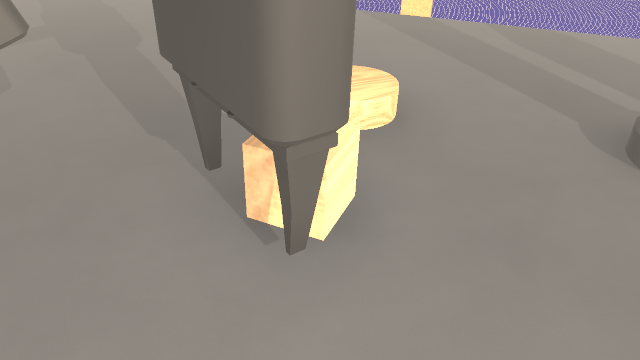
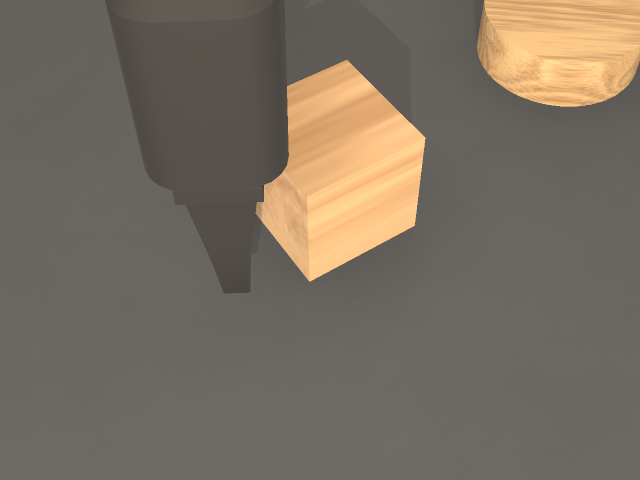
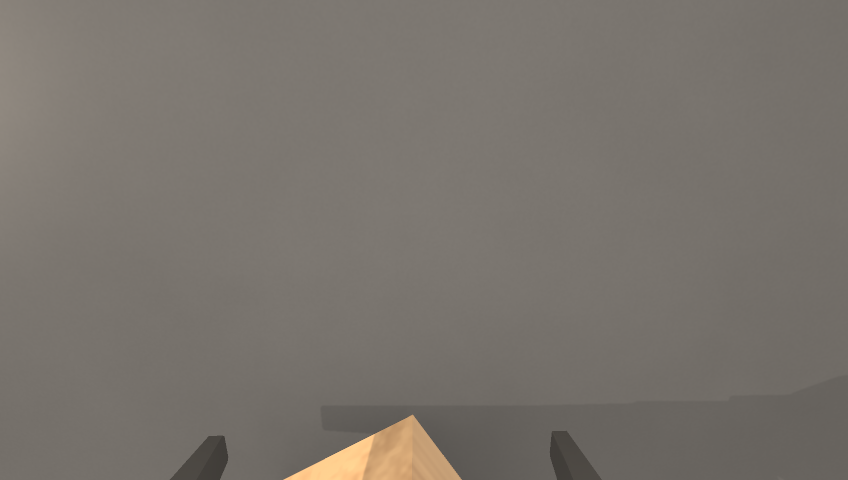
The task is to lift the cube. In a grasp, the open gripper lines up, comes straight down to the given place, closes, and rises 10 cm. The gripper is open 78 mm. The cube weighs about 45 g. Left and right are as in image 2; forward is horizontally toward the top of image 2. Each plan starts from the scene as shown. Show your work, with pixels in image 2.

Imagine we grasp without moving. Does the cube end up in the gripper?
Open fingertips: (240, 107) and (237, 285)
Their height above the table: 11 mm
Way in: clear.
The fingers overlap it by 31 mm from their tips.
They meet a corner or a slope.
That's too steep for friction to hold.
Answer: No.

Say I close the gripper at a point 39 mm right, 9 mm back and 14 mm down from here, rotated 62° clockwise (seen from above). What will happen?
Open fingertips: (253, 286) and (448, 192)
Their height above the table: -3 mm
Way in: a finger hits the table at (444, 180).
Answer: A finger hits the table on the way in.

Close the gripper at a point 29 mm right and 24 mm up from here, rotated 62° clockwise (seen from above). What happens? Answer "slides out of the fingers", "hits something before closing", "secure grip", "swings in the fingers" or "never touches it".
Open fingertips: (213, 187) and (428, 94)
Their height above the table: 35 mm
Way in: clear.
The fingers overlap it by 8 mm from their tips.
Width at the pads: 42 mm
Once gripped, the pads press on it head-on.
Weight: about 45 g
Center of mass: (328, 170), 1 mm horizontally from the middle of where it's gripped
The pads can hold that.
Answer: secure grip

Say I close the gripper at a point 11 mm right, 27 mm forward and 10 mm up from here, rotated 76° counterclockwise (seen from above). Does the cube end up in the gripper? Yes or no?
Open fingertips: (165, 95) and (387, 126)
Their height above the table: 21 mm
Way in: clear.
The fingers overlap it by 22 mm from their tips.
They meet a corner or a slope.
That's too steep for friction to hold.
Answer: No

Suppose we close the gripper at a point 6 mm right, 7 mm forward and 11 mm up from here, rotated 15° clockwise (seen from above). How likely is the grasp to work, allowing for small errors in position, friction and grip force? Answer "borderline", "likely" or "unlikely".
Open fingertips: (222, 243) and (286, 73)
Their height above the table: 22 mm
Way in: clear.
The fingers overlap it by 20 mm from their tips.
They meet a corner or a slope.
That's too steep for friction to hold.
Answer: unlikely
